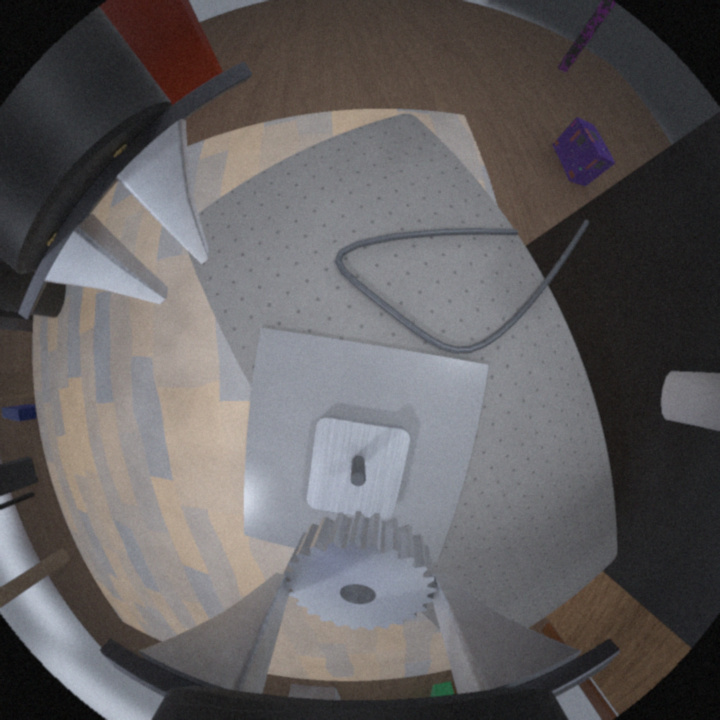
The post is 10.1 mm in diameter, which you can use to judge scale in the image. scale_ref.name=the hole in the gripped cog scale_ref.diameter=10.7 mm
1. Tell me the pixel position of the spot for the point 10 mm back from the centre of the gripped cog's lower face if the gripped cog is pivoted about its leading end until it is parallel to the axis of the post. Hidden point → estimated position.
(363, 582)

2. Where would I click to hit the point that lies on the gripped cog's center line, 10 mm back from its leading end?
(359, 583)

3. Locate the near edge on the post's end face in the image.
(358, 475)

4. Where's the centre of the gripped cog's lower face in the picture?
(362, 562)

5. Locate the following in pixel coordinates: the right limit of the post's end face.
(363, 480)

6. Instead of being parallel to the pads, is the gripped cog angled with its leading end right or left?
right

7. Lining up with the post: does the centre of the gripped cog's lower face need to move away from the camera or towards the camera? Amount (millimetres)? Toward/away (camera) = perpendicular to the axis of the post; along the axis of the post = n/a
9.0 mm away

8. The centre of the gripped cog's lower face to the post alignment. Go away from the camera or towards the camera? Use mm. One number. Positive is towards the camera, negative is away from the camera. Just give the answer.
-9.0

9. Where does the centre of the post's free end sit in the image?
(358, 480)

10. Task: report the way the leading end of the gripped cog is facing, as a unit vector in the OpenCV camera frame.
[0.11, -0.05, 0.99]

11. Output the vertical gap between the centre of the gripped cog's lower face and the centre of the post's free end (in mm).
88.1

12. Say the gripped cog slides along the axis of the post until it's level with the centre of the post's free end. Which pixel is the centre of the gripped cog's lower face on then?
(361, 467)

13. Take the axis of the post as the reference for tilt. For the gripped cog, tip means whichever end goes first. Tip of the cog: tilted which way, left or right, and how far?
6° to the right

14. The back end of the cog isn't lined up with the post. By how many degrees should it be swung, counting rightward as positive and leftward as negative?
+6°

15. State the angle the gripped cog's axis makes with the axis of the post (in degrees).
7
